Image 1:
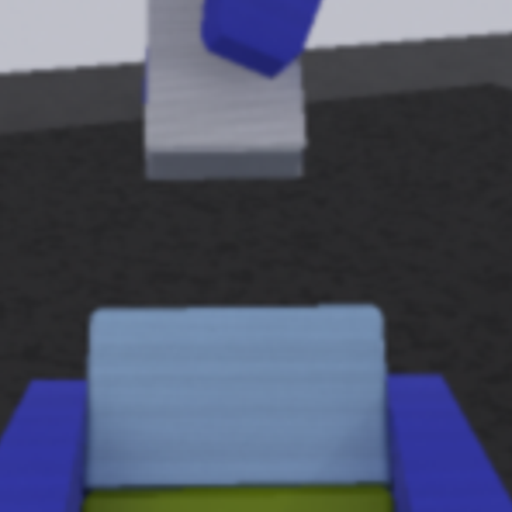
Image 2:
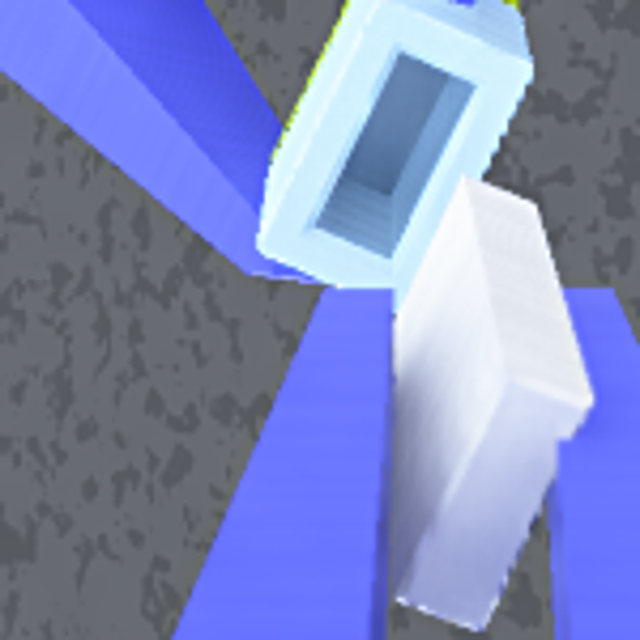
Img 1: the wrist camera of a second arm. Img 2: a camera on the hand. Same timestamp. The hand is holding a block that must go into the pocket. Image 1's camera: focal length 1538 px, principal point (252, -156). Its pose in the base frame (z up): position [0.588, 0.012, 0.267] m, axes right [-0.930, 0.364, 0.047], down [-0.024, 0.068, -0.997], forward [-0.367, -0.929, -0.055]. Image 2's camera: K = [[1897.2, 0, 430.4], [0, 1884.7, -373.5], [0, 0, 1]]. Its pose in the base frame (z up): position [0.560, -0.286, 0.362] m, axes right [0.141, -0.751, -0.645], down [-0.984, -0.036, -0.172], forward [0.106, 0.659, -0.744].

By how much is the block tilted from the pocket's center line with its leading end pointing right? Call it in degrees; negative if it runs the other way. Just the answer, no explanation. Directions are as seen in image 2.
-2.5
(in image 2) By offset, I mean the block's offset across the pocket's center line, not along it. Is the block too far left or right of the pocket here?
right
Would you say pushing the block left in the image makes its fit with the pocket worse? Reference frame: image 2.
No
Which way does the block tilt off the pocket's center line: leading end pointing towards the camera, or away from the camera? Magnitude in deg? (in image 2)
Towards, 0.1°
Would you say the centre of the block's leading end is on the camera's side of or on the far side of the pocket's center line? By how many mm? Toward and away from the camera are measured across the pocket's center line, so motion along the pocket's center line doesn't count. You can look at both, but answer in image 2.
Far side, 1.5 mm
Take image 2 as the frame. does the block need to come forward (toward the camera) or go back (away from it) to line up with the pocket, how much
forward, 1.5 mm
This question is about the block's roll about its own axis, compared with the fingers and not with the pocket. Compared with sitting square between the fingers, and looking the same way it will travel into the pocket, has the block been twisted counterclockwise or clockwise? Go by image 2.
clockwise
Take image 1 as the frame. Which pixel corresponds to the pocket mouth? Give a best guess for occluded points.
(236, 343)
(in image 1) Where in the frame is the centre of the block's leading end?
(225, 165)
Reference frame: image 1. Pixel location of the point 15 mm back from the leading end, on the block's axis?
(222, 70)
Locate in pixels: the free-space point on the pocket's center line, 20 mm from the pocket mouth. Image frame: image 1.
(235, 188)
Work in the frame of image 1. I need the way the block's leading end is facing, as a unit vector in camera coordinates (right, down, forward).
[0.04, 0.72, -0.70]
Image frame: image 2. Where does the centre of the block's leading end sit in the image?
(454, 280)
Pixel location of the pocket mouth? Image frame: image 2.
(395, 160)
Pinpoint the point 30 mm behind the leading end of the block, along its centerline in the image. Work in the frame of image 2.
(484, 450)
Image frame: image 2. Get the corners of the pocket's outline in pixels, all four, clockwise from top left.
(400, 54), (477, 89), (390, 265), (313, 231)
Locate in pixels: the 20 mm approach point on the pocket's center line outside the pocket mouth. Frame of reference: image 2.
(396, 239)
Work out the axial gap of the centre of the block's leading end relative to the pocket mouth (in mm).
26.5 mm
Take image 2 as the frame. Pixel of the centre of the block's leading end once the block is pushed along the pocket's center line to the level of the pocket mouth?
(445, 171)
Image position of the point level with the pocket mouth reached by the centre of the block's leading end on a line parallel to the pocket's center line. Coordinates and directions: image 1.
(226, 363)
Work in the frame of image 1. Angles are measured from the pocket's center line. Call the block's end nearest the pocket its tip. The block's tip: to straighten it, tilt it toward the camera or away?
Away, by 2.2°.
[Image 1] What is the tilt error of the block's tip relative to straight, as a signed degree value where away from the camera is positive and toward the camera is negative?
-2.2°
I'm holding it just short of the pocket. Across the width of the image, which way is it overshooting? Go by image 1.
To the left.
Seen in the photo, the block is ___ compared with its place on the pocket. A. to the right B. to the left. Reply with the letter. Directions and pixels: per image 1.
B
